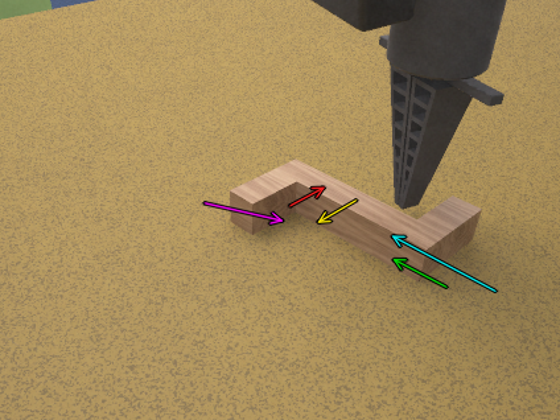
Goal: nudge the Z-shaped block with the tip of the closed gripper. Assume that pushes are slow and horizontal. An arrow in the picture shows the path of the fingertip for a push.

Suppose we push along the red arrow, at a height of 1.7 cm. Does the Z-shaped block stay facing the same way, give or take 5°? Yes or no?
No
